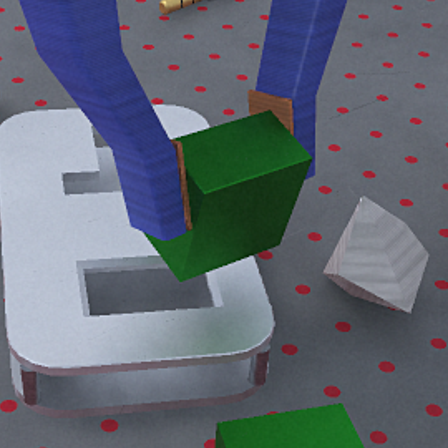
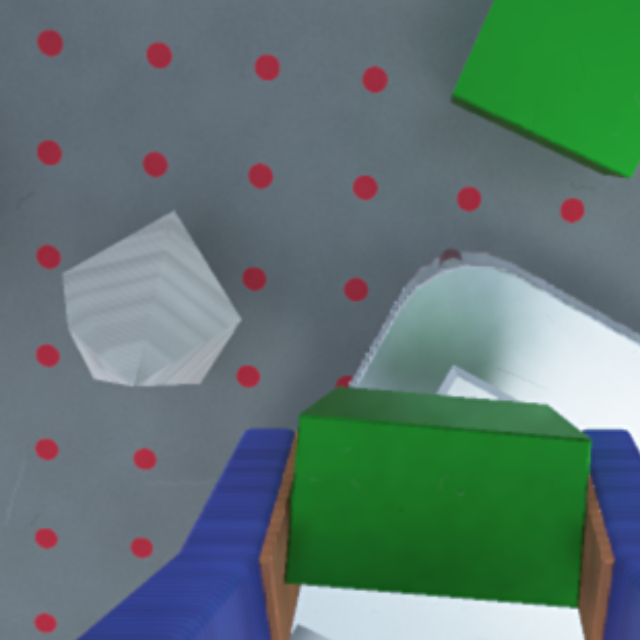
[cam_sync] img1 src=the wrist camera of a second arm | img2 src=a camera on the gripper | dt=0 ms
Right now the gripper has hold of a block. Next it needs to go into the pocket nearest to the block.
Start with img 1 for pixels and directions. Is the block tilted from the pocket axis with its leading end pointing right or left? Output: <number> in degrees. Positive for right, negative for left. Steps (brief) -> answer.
Leading end at (211, 240)
30 mm back along its center line: (235, 160)
If it were straight, that would be at (218, 146)
The difference has a component of 17.0 px right
At about 3.87 px/mm, that's 17.0 / 3.87 = 4.4 mm
Its back end leans asin(4.4 / 30) = 8° that way, so its leading end points left
Answer: -8

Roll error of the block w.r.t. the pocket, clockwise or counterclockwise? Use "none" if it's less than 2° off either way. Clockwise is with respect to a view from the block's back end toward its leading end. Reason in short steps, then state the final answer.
Across its leading end, its midline runs from (193, 216) to (230, 264)
Matched to the pocket, that would run from (206, 214) to (217, 266)
So it's rolled about 25° counterclockwise
Answer: Counterclockwise

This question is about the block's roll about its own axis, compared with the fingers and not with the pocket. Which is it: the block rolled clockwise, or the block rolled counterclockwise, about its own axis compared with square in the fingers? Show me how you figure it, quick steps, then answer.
Across its leading end, its midline runs from (193, 216) to (230, 264)
Square in the fingers, that would run from (191, 217) to (233, 263)
So it's rolled about 5° clockwise
Answer: Clockwise

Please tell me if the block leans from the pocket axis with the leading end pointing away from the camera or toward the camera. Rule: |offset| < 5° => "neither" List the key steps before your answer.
Leading end at (211, 240)
30 mm back along its center line: (235, 160)
If it were straight, that would be at (218, 146)
The difference has a component of 10.7 px toward the camera
At about 2.09 px/mm, that's 10.7 / 2.09 = 5.1 mm
Its back end leans asin(5.1 / 30) = 10° that way, so its leading end points away from the camera
Answer: Away
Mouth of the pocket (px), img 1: (148, 283)
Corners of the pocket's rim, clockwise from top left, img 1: (83, 264), (202, 256), (215, 302), (90, 311)
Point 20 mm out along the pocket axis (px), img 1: (149, 226)
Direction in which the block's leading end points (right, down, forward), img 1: [-0.18, 0.54, 0.82]
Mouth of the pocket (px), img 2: (513, 473)
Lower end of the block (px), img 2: (437, 455)
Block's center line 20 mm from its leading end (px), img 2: (438, 483)
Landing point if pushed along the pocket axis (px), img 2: (437, 419)
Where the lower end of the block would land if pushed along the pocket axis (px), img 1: (208, 283)

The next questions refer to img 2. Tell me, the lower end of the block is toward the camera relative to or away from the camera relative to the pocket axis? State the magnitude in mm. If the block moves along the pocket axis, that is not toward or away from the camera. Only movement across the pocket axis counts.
12.5 mm toward
